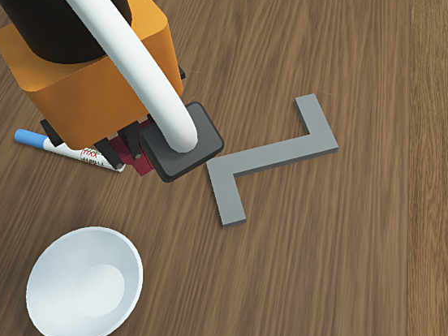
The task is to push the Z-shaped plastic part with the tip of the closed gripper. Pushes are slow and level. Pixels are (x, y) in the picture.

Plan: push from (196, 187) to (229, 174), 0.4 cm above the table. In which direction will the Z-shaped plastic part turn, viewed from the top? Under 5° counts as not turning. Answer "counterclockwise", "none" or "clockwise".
none
